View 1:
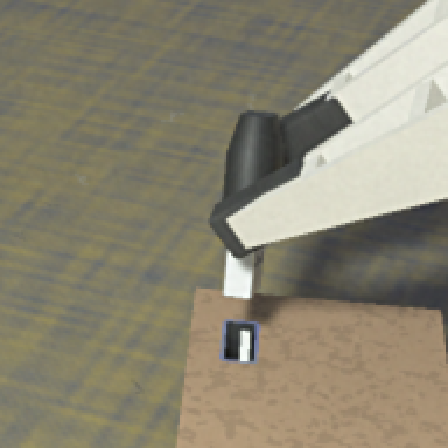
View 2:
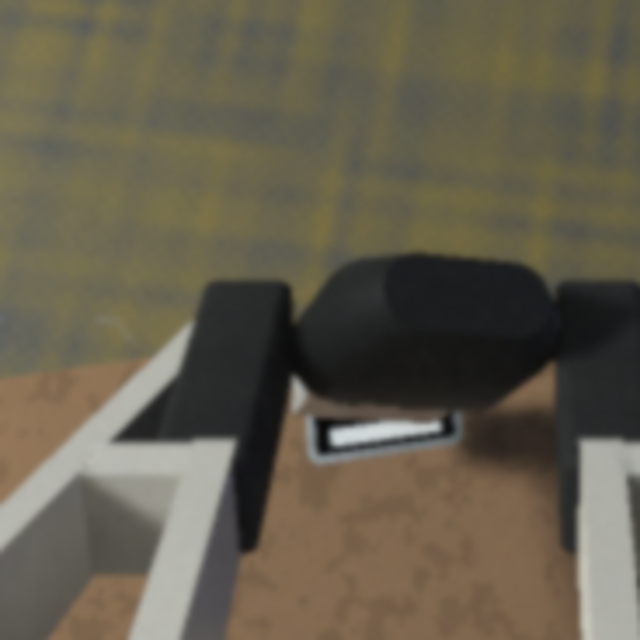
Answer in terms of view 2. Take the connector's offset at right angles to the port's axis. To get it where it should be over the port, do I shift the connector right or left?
right

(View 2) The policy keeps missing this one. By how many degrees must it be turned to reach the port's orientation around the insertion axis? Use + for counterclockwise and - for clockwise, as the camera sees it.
8°

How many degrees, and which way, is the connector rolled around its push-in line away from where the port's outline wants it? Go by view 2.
8° clockwise.

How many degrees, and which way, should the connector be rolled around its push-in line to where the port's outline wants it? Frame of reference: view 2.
8° counterclockwise.

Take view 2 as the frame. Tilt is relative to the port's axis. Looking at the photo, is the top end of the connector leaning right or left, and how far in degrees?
Right, 19°

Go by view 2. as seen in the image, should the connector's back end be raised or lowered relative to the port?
it should be lowered.
